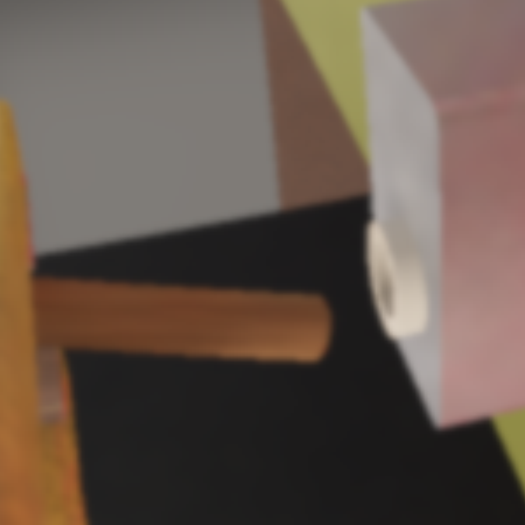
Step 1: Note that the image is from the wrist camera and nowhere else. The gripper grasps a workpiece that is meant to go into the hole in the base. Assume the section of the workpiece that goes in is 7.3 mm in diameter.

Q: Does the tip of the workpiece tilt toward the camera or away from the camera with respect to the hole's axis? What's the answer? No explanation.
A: Away
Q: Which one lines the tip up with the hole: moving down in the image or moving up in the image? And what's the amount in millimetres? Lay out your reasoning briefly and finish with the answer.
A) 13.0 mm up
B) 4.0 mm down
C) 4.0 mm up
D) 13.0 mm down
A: Tip at [320, 328], hole at [383, 279]
Gap along the axis ≈ 9.2 mm
Pushed straight in, it lands at [398, 312]
Its miss has a component of 35.1 px down in the image
Scale that way ≈ 8.67 px/mm
Offset = 35.1 / 8.67 = 4.0 mm
Answer: C
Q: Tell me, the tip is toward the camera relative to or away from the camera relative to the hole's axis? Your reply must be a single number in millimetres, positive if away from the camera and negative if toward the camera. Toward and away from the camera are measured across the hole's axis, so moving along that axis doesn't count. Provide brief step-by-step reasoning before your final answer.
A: Tip at [320, 328], hole at [383, 279]
Gap along the axis ≈ 9.2 mm
Pushed straight in, it lands at [398, 312]
Its miss has a component of 8.9 px toward the camera
Scale that way ≈ 1.75 px/mm
Offset = 8.9 / 1.75 = 5.1 mm
Answer: -5.1
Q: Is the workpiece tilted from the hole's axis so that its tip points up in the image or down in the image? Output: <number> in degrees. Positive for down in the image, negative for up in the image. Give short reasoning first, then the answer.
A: Tip at [320, 328]
30 mm back along its center line: [58, 313]
If it were straight, that would be at [58, 376]
The difference has a component of 61.4 px up in the image
At about 9.07 px/mm, that's 61.4 / 9.07 = 6.8 mm
Its rear end leans asin(6.8 / 30) = 13° that way, so its tip points down in the image
Answer: 13
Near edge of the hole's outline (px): [391, 277]
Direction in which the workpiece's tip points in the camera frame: [0.99, 0.09, 0.07]
